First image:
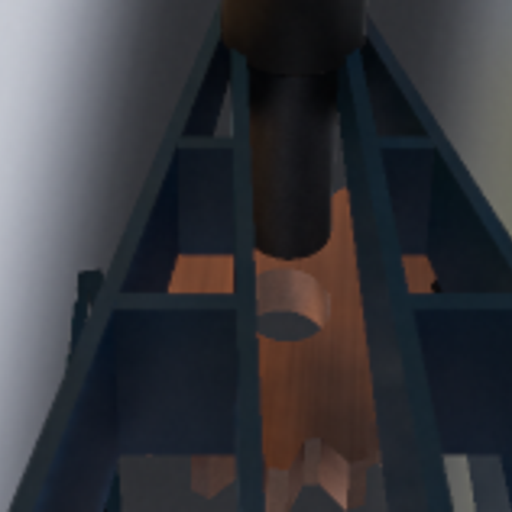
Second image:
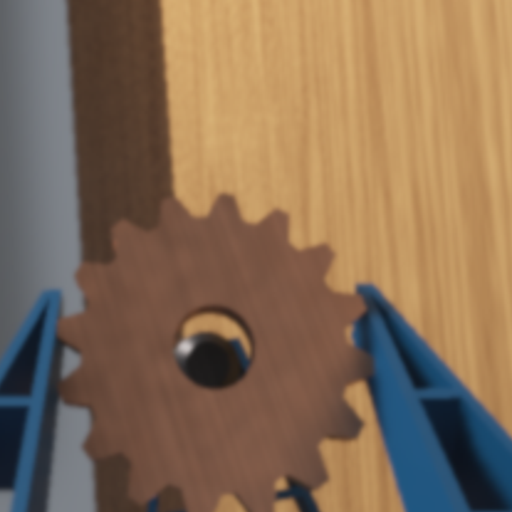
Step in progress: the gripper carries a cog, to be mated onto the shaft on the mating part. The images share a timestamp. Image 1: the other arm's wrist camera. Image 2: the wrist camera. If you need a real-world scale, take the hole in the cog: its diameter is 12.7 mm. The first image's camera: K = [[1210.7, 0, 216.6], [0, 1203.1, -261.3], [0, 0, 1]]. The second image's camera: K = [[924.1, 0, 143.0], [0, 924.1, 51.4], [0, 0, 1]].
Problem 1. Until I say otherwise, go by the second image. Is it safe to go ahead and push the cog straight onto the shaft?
Yes. It's lined up and straight, so slide it straight on.
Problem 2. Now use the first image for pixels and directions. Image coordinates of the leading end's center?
(284, 303)
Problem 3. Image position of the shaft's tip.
(286, 238)
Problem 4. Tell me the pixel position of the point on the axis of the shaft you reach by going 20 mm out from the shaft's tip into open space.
(283, 349)
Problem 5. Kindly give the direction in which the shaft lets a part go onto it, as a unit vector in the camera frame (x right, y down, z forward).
[0.00, -0.93, -0.36]
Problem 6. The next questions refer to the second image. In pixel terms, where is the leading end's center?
(211, 354)
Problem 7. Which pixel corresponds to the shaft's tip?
(207, 363)
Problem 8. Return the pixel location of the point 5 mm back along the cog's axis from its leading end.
(213, 349)
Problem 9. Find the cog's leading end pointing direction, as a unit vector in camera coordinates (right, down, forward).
[0.01, 0.44, 0.90]
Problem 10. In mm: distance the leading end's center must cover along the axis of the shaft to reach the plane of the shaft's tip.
12 mm
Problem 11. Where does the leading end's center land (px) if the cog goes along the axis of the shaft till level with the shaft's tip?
(207, 363)
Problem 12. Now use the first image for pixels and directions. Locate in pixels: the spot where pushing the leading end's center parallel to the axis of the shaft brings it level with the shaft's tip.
(286, 238)
